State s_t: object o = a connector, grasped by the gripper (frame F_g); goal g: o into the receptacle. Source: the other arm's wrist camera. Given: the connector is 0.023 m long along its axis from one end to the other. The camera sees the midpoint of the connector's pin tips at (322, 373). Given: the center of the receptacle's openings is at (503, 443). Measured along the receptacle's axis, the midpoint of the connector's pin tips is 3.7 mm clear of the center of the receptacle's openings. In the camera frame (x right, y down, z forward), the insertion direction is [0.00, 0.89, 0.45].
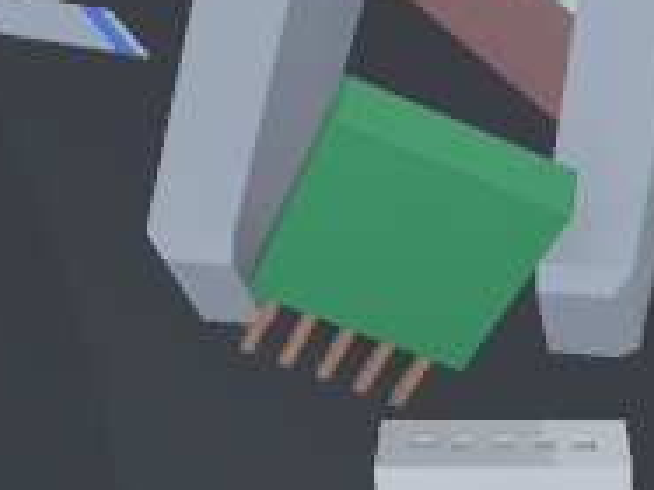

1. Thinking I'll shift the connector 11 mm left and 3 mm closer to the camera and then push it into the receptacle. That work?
No. That move goes the wrong way. Swing the connector's back end 22° left and 27° farther from the camera, pivoting on its tip. Move the connector 11 mm right and 3 mm closer to the camera. Then push it straight in.
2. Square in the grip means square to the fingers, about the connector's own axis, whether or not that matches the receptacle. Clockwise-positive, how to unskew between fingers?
+4°
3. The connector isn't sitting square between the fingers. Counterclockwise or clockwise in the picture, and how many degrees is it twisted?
Counterclockwise, 4°
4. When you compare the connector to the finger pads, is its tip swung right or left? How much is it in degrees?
28° left
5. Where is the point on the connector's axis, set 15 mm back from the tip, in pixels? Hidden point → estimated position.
(408, 231)
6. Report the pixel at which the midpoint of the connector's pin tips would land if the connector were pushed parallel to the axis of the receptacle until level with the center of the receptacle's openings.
(325, 423)
